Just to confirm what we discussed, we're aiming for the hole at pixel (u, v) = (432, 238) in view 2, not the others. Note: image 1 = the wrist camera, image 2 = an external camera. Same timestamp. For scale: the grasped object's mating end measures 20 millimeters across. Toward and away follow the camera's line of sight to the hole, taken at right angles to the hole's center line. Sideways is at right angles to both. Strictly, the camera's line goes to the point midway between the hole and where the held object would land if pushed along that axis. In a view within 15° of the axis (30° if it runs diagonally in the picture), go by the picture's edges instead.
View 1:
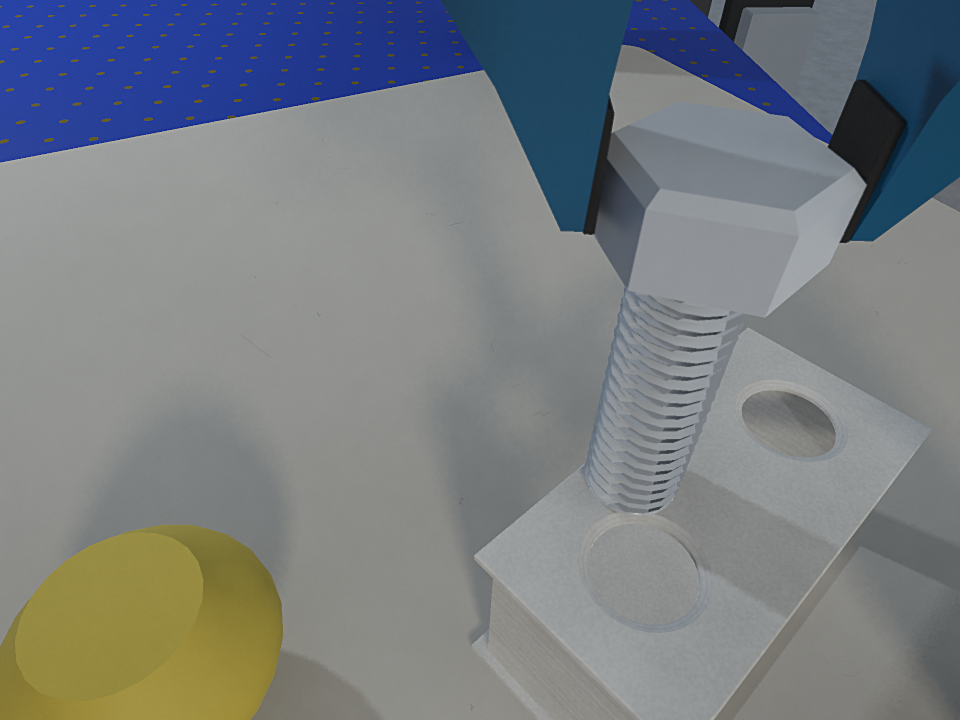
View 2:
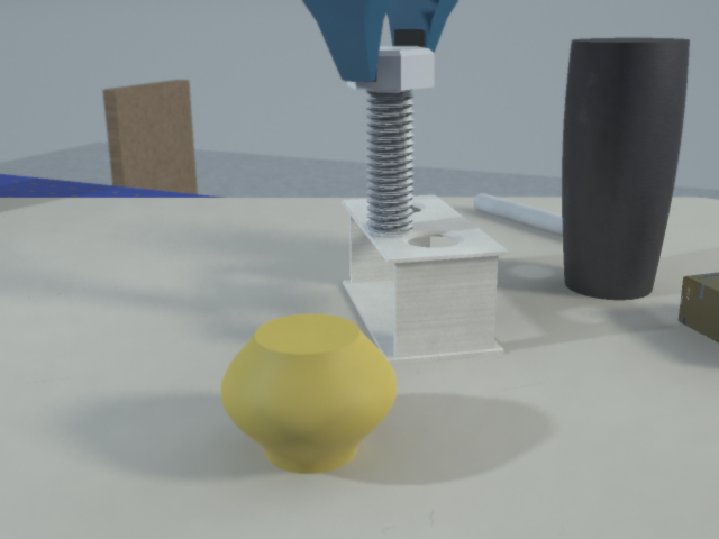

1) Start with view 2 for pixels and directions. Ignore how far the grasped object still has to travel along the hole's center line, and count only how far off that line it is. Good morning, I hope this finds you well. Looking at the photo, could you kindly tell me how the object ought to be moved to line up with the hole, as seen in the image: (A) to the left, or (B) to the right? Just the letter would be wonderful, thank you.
B

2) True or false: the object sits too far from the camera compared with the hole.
True
